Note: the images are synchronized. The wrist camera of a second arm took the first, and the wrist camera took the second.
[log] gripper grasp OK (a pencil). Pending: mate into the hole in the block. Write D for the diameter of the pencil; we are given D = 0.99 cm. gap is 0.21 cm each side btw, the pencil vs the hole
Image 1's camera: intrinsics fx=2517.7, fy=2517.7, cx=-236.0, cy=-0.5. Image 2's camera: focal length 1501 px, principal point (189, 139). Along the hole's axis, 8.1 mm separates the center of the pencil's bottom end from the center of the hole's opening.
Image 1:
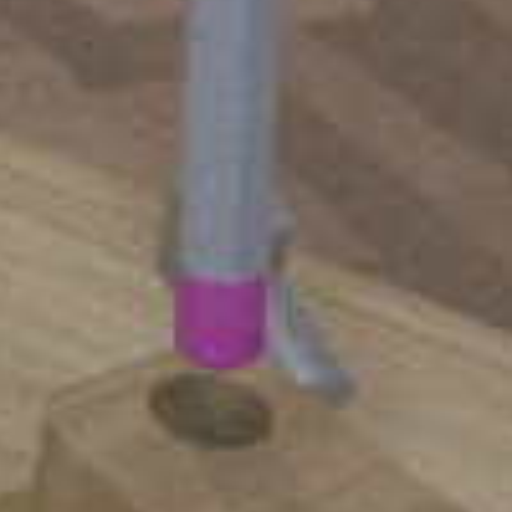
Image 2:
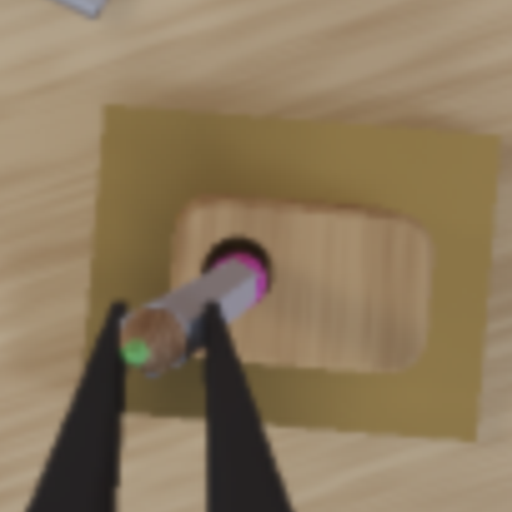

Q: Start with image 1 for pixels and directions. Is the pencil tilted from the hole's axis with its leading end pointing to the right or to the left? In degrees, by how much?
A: right, 7°

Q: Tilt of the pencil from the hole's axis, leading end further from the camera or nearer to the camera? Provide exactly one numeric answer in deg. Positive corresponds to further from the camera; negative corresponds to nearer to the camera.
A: -6

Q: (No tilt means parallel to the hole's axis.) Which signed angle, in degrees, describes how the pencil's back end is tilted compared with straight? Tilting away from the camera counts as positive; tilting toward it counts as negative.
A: +6°

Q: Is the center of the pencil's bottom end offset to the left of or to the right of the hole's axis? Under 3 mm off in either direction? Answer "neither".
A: neither
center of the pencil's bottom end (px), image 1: (218, 353)
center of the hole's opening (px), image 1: (211, 411)
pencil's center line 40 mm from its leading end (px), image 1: (234, 11)
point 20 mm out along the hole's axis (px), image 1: (239, 259)
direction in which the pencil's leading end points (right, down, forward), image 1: [0.02, 0.94, 0.33]
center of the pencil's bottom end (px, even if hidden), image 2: (240, 280)
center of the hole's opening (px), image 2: (237, 272)
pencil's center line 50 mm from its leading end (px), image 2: (201, 307)
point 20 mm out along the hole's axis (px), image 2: (241, 281)
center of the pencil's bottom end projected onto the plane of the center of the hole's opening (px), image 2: (239, 276)
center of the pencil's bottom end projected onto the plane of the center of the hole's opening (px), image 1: (207, 414)
